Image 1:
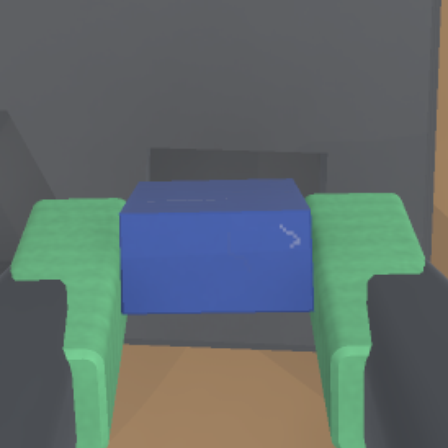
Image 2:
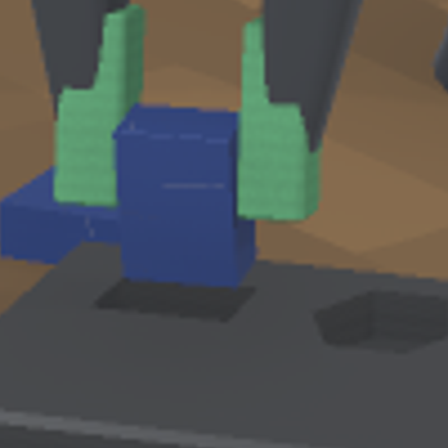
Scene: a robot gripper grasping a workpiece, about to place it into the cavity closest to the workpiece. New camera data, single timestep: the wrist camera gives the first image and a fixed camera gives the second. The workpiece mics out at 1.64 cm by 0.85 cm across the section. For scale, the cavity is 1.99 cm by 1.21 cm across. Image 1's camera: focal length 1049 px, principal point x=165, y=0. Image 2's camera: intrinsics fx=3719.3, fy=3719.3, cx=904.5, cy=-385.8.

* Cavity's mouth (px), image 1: x=235, y=204
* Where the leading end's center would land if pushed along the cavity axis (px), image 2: x=191, y=297
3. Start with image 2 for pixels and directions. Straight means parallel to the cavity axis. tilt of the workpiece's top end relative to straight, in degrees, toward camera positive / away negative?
+6°
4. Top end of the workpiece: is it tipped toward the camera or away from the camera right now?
toward
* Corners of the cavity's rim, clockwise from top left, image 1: x=146, y=147, x=327, y=153, x=324, y=261, x=144, y=254
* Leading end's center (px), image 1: x=216, y=220
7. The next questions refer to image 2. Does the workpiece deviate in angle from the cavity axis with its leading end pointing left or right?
Right
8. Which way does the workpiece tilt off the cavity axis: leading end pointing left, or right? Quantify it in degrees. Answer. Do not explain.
Right, 2°
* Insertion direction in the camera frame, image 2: [-0.03, 0.97, 0.22]
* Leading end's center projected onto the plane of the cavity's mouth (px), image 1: x=216, y=209
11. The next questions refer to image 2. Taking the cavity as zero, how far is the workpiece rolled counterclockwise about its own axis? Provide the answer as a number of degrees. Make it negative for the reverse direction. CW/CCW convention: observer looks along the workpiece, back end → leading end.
+3
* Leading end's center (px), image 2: x=190, y=269
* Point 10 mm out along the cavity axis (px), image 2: x=174, y=230
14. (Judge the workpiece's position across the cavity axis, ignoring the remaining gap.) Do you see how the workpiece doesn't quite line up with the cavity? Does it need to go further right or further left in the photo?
It needs to go further left.
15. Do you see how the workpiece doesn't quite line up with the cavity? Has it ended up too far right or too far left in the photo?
It's ended up too far right.
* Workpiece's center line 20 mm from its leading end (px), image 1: x=216, y=256
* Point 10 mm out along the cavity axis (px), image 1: x=236, y=230
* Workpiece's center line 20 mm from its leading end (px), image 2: x=182, y=139
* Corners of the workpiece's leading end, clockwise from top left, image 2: x=144, y=249, x=257, y=258, x=237, y=289, x=123, y=279
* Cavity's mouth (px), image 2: x=175, y=297
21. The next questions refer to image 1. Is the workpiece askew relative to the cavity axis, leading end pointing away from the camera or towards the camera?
Away
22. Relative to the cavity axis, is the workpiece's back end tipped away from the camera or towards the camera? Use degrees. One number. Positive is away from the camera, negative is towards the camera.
-7
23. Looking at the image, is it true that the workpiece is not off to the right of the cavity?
Yes
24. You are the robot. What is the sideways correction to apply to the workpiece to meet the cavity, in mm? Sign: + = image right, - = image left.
+2.0 mm
